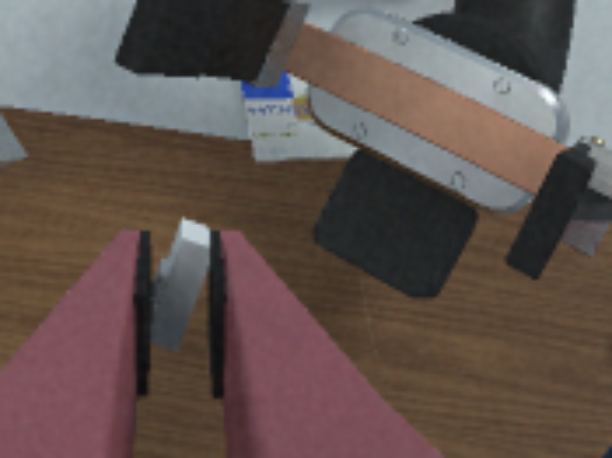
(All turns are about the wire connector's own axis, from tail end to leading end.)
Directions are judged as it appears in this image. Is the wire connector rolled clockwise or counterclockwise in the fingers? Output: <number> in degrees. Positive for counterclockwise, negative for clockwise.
-19
